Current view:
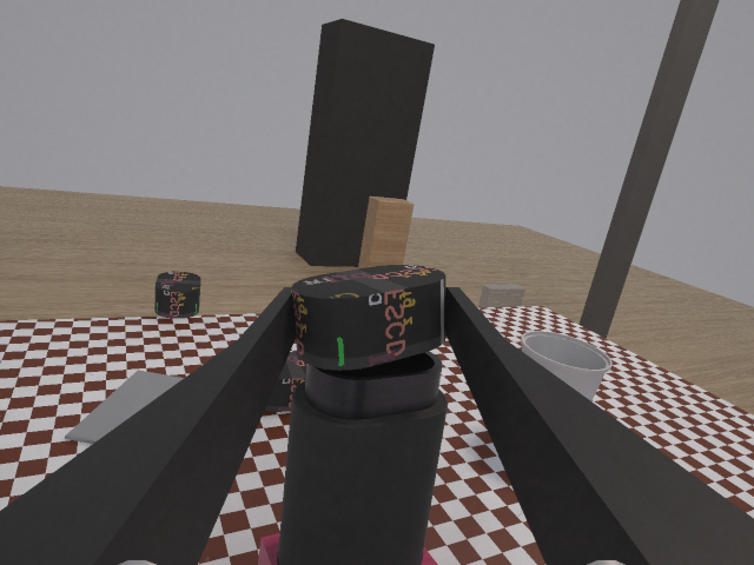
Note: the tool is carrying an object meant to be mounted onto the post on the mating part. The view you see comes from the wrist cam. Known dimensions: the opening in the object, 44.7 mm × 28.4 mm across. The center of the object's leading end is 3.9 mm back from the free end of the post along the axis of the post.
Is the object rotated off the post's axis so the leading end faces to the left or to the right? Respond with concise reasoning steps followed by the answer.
Leading end at (373, 343)
20 mm back along its center line: (370, 282)
If it were straight, that would be at (380, 282)
The difference has a component of 10.2 px to the left
At about 3.23 px/mm, that's 10.2 / 3.23 = 3.2 mm
Its rear end leans asin(3.2 / 20) = 9° that way, so its leading end points to the right
So: right

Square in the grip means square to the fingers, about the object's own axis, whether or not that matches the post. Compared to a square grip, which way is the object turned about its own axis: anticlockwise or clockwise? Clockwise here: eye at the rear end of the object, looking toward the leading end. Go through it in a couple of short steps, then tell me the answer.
Across its leading end, its midline runs from (301, 360) to (434, 328)
Square in the fingers, that would run from (297, 346) to (448, 340)
So it's rolled about 29° anticlockwise
So: anticlockwise

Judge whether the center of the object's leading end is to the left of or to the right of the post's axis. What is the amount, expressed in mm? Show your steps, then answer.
Leading end at (373, 343), post at (376, 358)
Gap along the axis ≈ 3.9 mm
Pushed straight on, it lands at (371, 354)
Its miss has a component of 5.7 px to the left
Scale that way ≈ 3.15 px/mm
Offset = 5.7 / 3.15 = 1.8 mm
So: left, 1.8 mm

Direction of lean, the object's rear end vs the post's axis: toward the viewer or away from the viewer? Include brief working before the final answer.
If it were straight, the object would be seen about 70° from end-on
It's seen about 69° from end-on
Its rear end leans 70 - 69 = 1° toward the viewer, so its leading end points away from the viewer
So: toward

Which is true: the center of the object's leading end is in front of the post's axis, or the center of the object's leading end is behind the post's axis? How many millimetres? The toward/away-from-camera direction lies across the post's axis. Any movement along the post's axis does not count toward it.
behind, 2.9 mm

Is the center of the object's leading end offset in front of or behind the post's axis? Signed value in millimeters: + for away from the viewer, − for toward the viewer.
2.9

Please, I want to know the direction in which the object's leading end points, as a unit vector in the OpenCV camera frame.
[0.04, 0.97, 0.24]
